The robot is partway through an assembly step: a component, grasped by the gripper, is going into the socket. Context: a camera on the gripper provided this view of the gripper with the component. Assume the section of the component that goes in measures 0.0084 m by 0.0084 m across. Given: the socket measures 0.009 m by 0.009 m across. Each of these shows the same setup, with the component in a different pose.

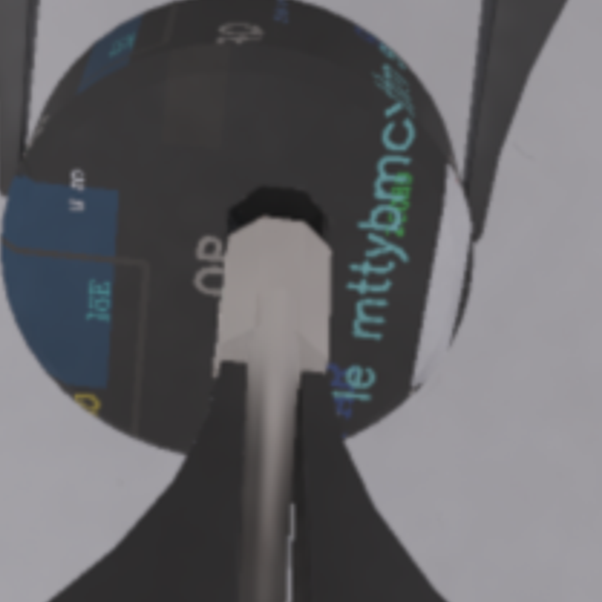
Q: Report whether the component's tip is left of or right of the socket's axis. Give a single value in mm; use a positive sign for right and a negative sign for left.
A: 0.1
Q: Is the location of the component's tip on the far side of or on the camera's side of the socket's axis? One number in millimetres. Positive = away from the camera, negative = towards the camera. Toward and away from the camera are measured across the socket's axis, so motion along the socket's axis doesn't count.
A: -3.1
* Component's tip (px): (277, 255)
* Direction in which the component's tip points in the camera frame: [0.06, -0.69, 0.72]
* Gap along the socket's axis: 9.9 mm

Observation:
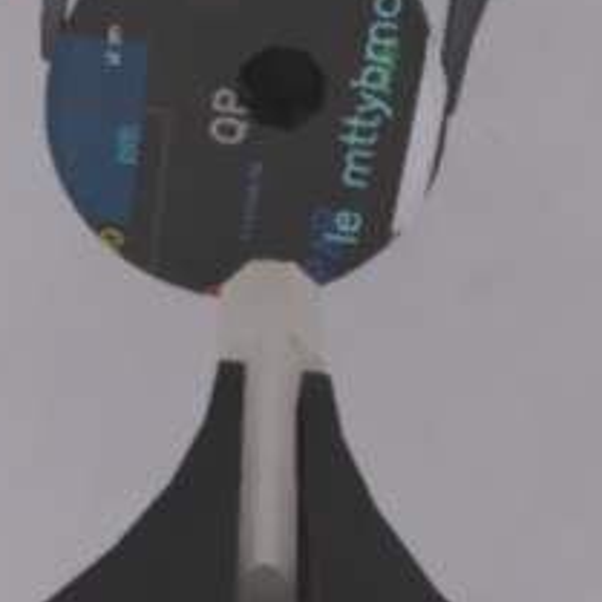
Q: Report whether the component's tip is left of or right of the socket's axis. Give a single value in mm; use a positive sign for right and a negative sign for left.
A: -0.7
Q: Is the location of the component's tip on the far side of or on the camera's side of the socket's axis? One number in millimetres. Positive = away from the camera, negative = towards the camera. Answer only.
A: 5.7
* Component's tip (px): (270, 303)
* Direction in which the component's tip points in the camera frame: [0.03, -0.45, 0.89]
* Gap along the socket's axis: 37.3 mm

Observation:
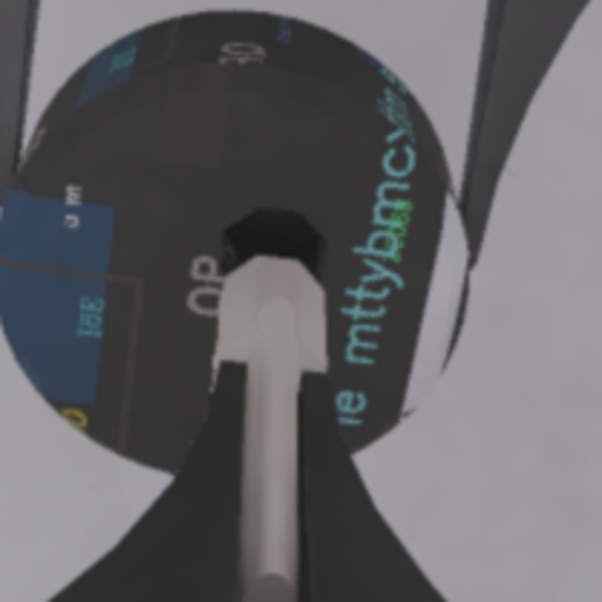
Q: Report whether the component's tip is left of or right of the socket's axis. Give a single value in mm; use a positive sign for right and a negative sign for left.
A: 0.0
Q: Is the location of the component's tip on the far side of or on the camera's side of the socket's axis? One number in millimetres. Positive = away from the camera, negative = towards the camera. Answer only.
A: 0.0
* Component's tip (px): (271, 299)
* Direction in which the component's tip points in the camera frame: [0.03, -0.47, 0.88]
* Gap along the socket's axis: 7.9 mm

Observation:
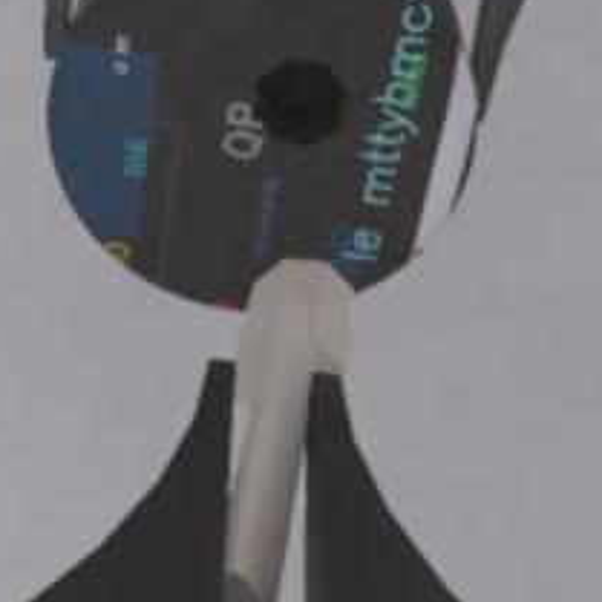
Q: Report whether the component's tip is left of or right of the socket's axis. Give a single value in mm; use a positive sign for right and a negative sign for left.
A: 0.6
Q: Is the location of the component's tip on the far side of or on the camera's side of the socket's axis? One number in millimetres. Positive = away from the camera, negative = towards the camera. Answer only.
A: 5.1
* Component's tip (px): (304, 302)
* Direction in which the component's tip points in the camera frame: [0.14, -0.46, 0.88]
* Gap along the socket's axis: 28.0 mm

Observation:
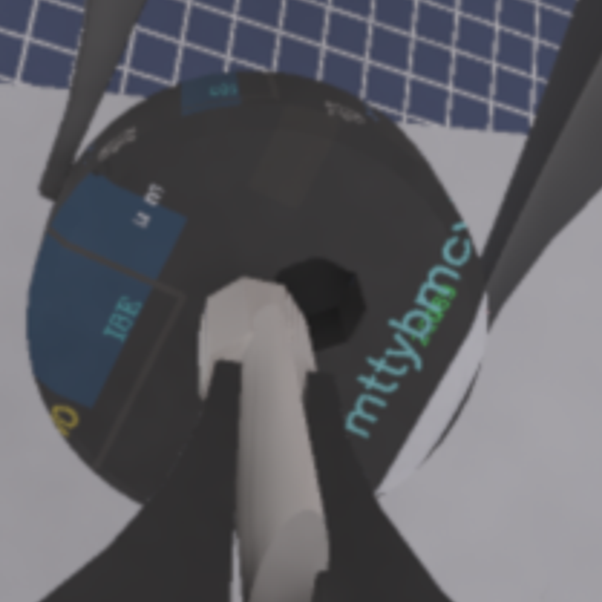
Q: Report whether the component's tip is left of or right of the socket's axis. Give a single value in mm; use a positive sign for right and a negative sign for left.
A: -5.8
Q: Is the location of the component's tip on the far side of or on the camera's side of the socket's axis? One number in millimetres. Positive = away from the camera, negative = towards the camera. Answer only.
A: -4.0
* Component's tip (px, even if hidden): (251, 325)
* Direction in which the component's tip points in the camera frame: [-0.04, -0.33, 0.94]
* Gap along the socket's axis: 11.4 mm

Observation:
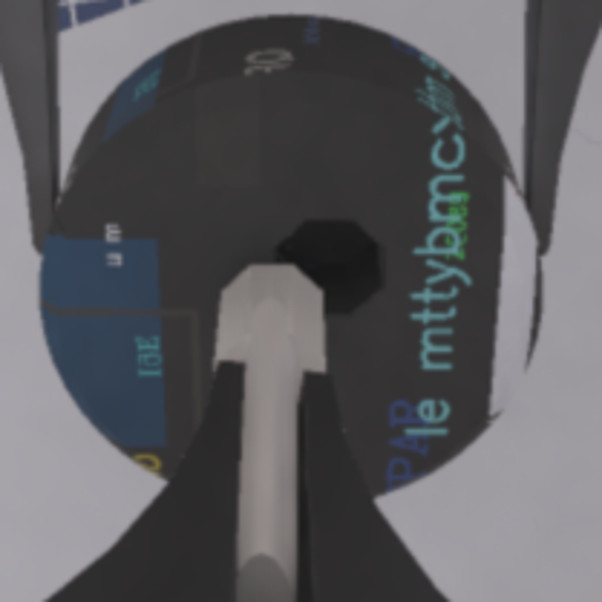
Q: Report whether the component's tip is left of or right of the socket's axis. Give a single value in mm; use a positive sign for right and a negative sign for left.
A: -4.8
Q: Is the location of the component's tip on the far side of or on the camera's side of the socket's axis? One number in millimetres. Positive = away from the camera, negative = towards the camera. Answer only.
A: 2.9
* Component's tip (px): (272, 307)
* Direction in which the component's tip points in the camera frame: [0.03, -0.43, 0.90]
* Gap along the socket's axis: 1.3 mm

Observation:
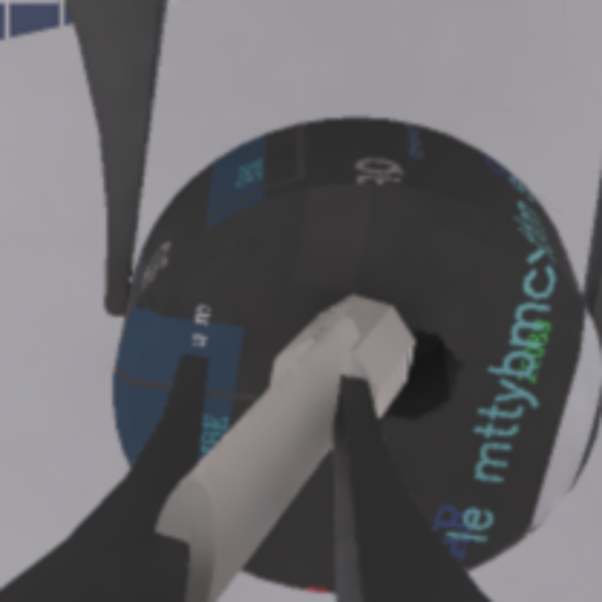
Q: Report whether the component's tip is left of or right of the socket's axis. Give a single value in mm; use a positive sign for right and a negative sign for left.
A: -3.2
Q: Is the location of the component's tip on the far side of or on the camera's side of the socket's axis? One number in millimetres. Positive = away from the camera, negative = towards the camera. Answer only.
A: -4.6
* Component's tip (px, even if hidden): (364, 344)
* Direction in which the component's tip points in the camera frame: [0.33, -0.26, 0.91]
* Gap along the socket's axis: 1.7 mm

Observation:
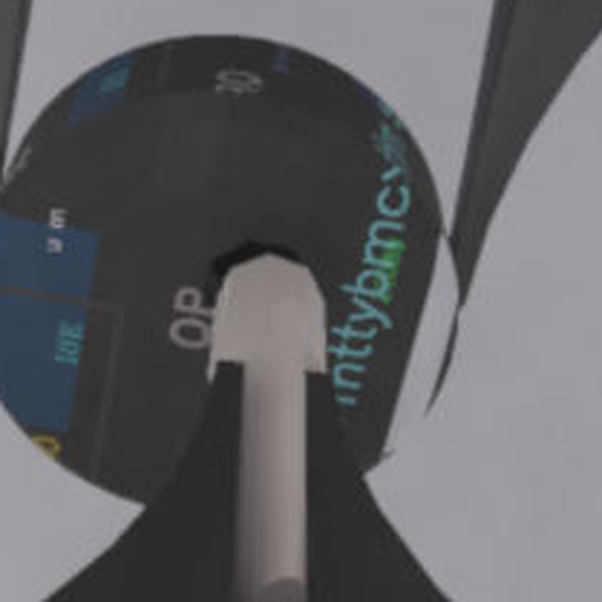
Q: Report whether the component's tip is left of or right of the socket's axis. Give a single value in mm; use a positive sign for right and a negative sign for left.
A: 1.0
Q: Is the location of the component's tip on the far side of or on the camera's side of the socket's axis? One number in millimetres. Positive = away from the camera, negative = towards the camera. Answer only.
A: -1.2
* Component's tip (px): (269, 299)
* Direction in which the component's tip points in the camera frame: [0.03, -0.47, 0.88]
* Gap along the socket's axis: 3.6 mm
